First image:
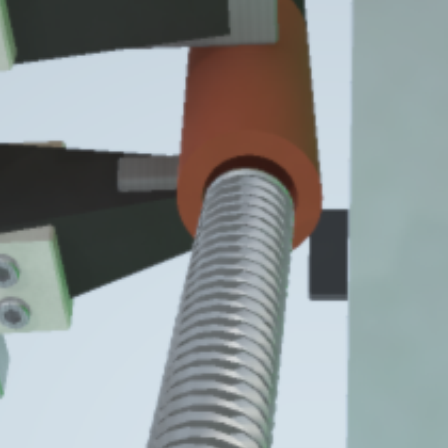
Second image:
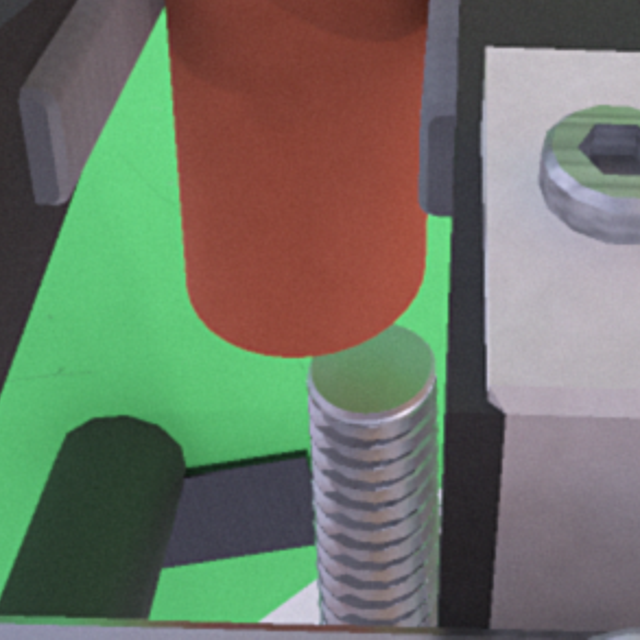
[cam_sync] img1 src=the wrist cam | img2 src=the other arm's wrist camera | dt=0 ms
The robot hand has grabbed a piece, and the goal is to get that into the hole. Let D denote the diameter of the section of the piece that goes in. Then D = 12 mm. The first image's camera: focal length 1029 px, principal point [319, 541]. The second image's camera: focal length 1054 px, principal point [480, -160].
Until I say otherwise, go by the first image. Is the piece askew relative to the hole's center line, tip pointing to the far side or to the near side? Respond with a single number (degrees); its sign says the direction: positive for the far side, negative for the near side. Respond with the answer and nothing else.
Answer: 2

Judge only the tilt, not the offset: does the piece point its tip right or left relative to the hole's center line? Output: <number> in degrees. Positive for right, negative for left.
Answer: 5

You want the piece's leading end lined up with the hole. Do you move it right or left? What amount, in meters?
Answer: Right, 0.0001 m

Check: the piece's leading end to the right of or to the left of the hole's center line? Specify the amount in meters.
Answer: Left, 0.0001 m

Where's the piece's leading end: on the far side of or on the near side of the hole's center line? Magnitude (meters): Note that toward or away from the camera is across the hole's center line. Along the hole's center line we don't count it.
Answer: Near side, 0.0055 m

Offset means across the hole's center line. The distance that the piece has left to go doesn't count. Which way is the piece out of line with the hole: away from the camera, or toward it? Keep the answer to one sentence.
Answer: It is out of line toward the camera.

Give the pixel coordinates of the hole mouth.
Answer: [250, 199]

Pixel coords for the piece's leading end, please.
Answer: [249, 210]

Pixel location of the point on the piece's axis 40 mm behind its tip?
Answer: [216, 411]

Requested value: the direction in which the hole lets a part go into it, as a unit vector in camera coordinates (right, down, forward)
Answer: [-0.05, -0.75, 0.66]

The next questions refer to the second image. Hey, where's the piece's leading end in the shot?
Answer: [371, 365]

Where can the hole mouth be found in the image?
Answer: [308, 261]

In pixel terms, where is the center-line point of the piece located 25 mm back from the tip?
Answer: [379, 576]

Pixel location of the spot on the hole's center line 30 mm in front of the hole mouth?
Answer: [313, 507]

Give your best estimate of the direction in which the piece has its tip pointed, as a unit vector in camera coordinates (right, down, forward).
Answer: [0.00, -0.96, -0.29]

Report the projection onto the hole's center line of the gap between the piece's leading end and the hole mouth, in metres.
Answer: 0.0117 m

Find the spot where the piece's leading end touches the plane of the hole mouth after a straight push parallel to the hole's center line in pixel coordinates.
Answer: [372, 262]

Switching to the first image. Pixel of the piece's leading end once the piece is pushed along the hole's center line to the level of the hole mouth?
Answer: [248, 162]

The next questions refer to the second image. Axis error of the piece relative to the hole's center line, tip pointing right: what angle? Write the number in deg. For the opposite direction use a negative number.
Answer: -2
